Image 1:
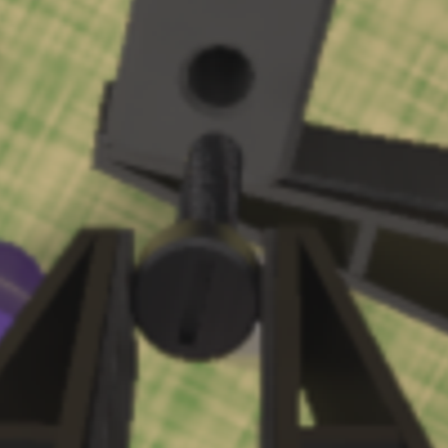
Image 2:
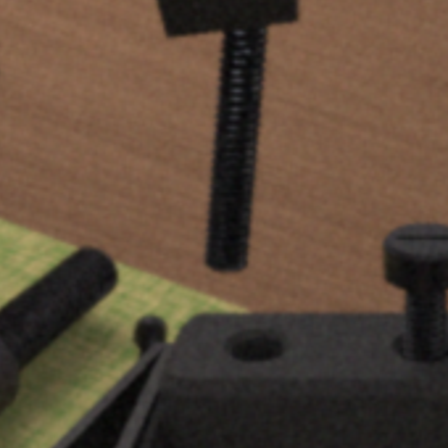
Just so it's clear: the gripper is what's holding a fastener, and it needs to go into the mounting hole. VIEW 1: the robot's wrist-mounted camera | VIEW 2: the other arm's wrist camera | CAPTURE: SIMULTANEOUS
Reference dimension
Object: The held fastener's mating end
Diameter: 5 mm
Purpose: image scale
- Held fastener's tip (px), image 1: [215, 157]
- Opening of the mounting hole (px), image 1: [220, 80]
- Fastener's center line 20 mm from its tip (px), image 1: [204, 235]
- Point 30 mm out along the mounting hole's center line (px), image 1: [208, 233]
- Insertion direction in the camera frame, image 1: [0.02, -0.36, 0.93]
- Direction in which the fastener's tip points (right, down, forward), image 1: [0.03, -0.22, 0.97]
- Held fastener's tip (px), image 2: [225, 264]
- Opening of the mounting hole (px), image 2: [257, 344]
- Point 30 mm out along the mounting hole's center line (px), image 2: [241, 91]
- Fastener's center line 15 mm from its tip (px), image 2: [236, 135]
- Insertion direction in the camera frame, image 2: [0.00, 0.92, 0.39]
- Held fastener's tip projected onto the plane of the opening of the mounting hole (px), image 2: [231, 347]
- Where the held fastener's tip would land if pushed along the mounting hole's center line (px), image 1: [219, 109]
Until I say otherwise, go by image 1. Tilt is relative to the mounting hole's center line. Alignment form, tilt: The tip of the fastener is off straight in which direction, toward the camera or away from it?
The tip is off straight by 8° away from the camera.
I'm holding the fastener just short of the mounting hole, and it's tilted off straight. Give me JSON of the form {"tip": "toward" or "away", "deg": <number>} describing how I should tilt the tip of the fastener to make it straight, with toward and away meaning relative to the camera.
{"tip": "toward", "deg": 8}
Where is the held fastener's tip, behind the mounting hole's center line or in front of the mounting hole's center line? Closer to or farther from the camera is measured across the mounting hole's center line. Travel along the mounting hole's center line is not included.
Behind
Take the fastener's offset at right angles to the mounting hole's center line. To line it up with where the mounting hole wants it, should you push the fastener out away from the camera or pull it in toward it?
Pull in
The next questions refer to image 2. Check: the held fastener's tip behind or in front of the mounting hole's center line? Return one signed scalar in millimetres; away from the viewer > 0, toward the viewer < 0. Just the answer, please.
0.0
